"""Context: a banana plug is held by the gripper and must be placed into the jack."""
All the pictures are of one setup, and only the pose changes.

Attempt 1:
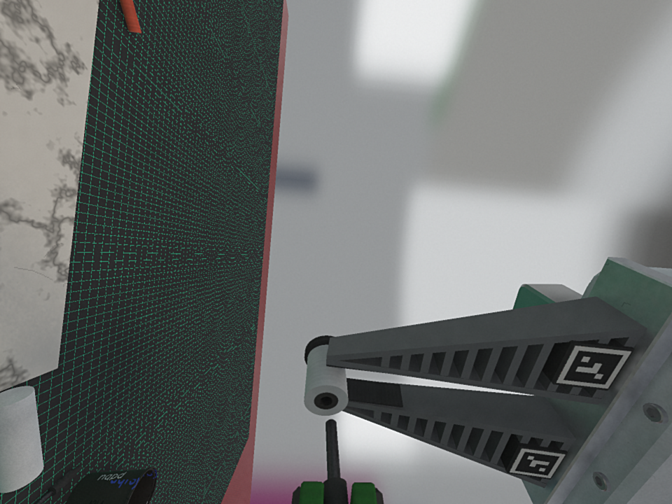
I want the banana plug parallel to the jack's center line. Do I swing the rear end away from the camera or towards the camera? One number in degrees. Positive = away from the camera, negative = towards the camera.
-0.4
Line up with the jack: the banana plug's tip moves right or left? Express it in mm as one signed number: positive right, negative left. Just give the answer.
-2
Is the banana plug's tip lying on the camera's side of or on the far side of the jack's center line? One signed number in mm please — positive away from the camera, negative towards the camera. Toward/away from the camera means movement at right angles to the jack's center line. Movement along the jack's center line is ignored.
7
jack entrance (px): [326, 401]
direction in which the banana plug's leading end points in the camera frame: [-0.08, -0.39, 0.92]

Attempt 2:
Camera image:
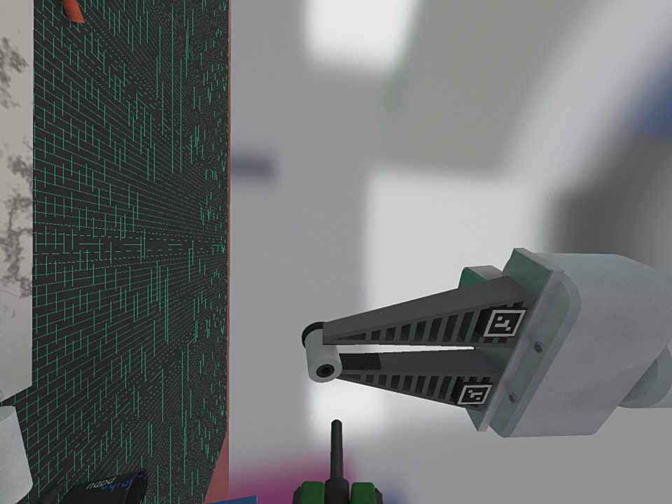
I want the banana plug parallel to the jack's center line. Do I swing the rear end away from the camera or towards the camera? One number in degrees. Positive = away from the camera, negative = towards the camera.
4.5
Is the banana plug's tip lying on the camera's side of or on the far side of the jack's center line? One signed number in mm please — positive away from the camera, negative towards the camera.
-5
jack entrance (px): [325, 370]
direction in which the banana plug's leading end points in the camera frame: [0.00, -0.38, 0.93]

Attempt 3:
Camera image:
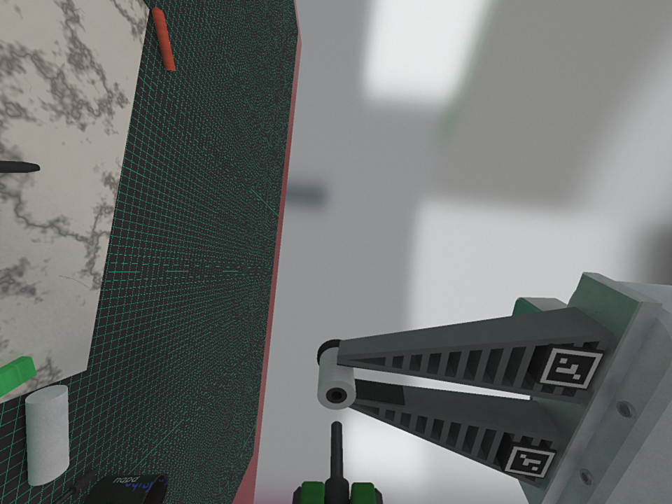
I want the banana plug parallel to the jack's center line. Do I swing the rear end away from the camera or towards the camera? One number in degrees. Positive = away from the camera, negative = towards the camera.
0.1
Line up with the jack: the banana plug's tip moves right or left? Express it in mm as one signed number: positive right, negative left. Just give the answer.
0
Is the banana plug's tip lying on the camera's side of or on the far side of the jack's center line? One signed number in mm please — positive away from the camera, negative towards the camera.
0
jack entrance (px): [336, 395]
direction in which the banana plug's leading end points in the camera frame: [0.00, -0.32, 0.95]

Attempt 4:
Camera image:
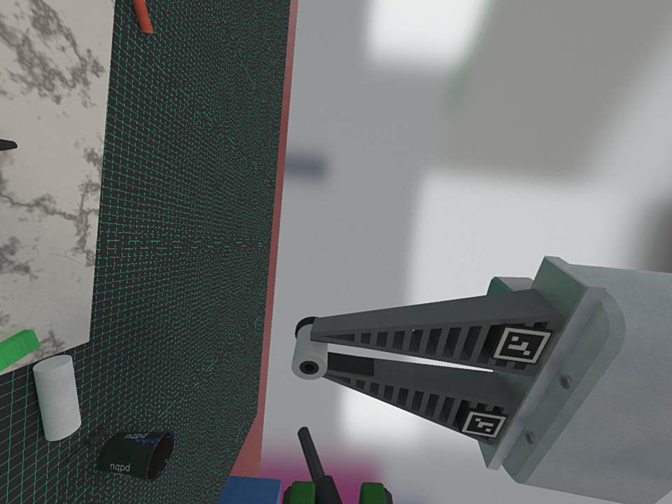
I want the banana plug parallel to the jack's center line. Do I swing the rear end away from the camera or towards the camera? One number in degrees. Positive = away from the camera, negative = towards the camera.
10.6
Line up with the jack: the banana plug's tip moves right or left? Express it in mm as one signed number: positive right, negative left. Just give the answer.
0
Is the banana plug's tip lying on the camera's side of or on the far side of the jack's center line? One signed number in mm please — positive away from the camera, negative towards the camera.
2
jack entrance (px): [309, 367]
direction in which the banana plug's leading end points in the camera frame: [-0.43, -0.28, 0.86]

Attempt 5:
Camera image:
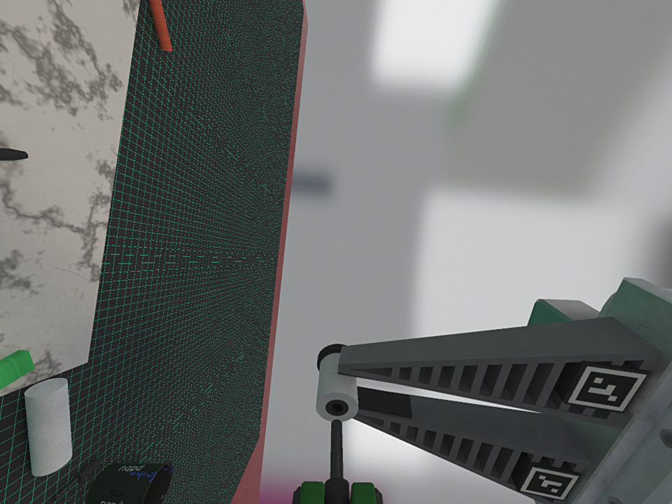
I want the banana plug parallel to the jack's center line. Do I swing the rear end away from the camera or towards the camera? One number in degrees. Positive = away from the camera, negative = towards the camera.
-0.6
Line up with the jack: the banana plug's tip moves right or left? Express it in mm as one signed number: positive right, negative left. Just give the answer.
0
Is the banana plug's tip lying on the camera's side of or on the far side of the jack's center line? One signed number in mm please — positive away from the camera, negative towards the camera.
2
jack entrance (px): [337, 407]
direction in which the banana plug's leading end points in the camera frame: [0.00, -0.38, 0.93]

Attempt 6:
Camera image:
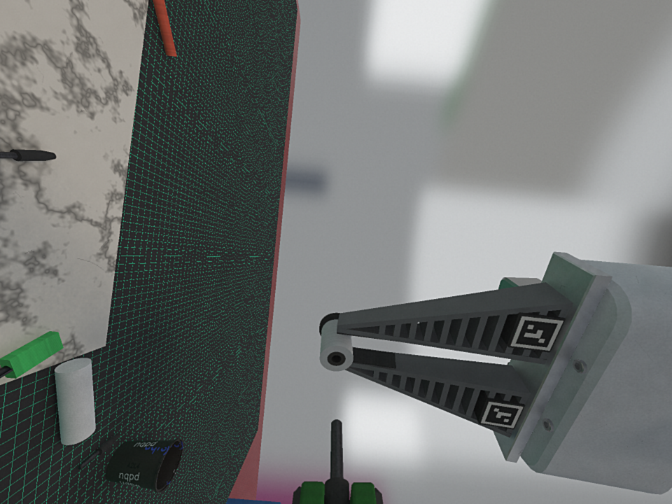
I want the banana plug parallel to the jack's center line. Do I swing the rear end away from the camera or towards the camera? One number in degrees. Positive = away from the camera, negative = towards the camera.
0.0
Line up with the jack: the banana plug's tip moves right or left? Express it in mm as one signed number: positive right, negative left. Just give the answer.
0
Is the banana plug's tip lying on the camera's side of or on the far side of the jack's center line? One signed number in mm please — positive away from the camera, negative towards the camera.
0
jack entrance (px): [336, 358]
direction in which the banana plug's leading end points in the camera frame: [0.00, -0.38, 0.93]

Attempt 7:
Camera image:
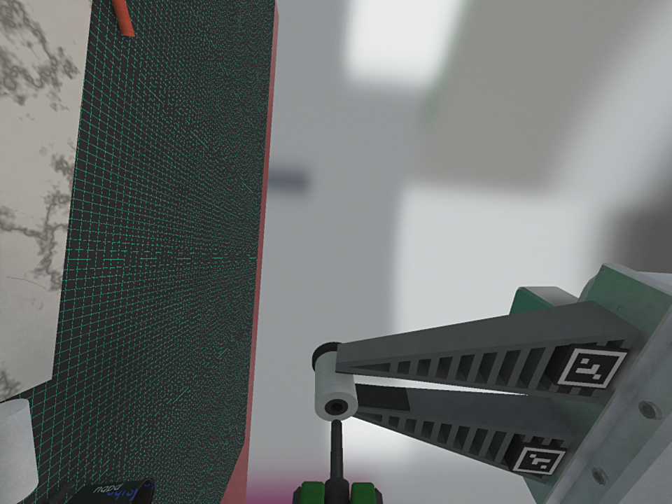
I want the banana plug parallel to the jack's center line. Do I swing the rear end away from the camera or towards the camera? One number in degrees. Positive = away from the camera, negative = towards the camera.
0.3
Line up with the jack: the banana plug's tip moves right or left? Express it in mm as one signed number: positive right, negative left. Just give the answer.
0
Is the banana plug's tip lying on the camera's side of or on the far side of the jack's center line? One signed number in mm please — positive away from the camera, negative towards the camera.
4
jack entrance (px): [336, 407]
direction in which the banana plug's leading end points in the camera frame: [0.00, -0.38, 0.93]
